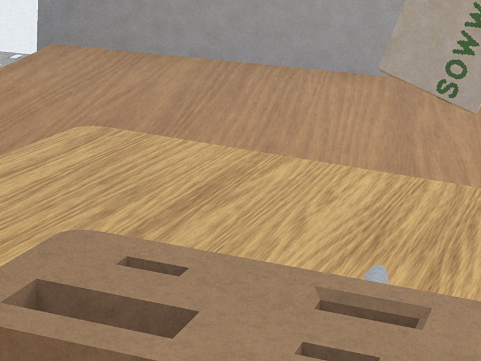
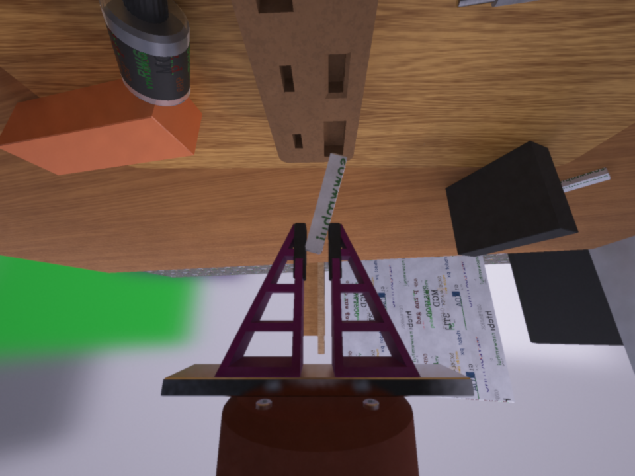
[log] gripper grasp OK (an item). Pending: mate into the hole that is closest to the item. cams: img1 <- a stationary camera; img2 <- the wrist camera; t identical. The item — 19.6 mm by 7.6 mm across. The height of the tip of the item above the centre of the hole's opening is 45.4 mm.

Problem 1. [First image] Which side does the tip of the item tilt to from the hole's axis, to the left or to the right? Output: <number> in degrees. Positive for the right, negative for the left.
-14

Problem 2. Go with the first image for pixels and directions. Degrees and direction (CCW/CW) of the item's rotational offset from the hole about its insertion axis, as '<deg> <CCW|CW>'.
2 CW

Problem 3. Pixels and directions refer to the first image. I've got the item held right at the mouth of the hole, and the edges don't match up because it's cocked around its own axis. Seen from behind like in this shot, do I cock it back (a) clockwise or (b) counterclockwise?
b

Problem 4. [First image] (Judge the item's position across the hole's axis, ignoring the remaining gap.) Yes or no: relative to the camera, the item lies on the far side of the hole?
No

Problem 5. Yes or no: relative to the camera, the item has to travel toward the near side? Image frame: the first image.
No

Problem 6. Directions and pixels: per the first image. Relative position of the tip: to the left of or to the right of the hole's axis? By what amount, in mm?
right, 7.0 mm

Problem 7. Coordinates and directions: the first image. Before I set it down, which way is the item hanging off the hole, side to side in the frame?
Right

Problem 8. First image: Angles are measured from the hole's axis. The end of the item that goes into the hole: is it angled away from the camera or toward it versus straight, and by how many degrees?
Away from the camera, 19°
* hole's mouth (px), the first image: [366, 307]
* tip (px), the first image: [430, 86]
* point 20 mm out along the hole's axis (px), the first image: [377, 210]
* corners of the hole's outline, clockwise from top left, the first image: [321, 290], [420, 309], [414, 324], [311, 304]
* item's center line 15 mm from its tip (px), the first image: [461, 16]
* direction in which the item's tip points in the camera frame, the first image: [-0.26, 0.77, 0.58]
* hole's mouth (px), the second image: [336, 77]
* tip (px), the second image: [338, 161]
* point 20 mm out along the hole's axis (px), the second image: [337, 108]
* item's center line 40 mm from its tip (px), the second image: [316, 241]
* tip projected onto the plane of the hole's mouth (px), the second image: [336, 90]
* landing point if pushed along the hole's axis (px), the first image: [401, 313]

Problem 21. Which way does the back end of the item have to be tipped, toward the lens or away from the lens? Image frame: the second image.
Toward the lens
